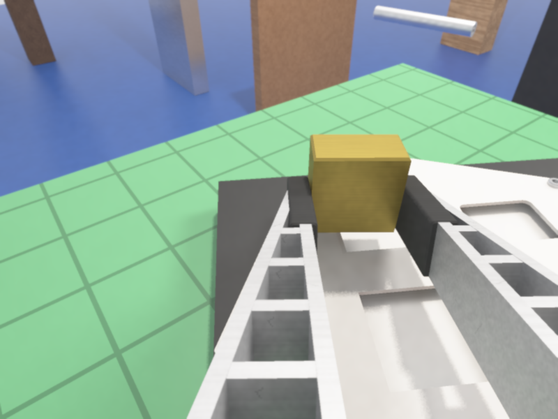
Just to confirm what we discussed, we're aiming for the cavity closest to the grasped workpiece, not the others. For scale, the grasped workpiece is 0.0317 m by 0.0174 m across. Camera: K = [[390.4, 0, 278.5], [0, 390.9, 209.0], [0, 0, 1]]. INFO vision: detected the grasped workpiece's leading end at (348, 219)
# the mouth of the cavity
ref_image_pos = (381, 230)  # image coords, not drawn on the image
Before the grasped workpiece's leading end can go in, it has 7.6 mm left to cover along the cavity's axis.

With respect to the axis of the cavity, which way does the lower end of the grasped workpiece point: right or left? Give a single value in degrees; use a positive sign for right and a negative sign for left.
0

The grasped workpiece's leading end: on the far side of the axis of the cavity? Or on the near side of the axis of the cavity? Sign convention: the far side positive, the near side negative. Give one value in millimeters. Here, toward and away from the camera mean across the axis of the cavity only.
-5

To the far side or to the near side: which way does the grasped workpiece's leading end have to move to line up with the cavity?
Far side

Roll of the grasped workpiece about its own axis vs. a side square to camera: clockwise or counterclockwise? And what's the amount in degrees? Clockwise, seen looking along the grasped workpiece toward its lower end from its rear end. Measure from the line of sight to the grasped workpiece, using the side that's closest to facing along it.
13 degrees counterclockwise

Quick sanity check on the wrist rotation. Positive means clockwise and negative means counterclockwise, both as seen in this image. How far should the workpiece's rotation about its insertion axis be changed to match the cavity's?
-6°

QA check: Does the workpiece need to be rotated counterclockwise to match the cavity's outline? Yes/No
Yes

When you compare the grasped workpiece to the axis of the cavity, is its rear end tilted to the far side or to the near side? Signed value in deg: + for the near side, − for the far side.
-1

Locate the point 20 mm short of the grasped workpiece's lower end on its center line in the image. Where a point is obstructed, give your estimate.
(354, 176)

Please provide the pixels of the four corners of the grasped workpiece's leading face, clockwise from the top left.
(308, 206), (382, 206), (391, 232), (311, 232)

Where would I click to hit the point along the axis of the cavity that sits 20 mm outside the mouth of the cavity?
(389, 191)

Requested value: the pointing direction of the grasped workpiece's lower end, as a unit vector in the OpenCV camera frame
[0.00, 0.78, 0.63]

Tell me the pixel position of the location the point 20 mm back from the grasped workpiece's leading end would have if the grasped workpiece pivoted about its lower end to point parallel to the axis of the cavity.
(353, 177)
